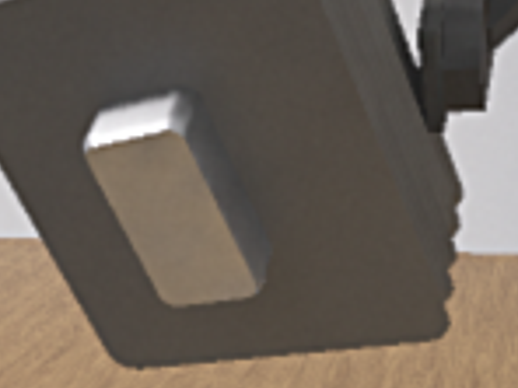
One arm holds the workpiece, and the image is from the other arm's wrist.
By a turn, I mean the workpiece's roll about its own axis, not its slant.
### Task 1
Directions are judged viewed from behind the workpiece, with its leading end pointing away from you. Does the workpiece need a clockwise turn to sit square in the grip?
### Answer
No
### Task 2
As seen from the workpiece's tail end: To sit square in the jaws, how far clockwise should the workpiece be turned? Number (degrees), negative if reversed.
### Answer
-13
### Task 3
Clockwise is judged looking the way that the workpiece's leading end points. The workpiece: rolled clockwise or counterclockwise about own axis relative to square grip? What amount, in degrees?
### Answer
13° clockwise
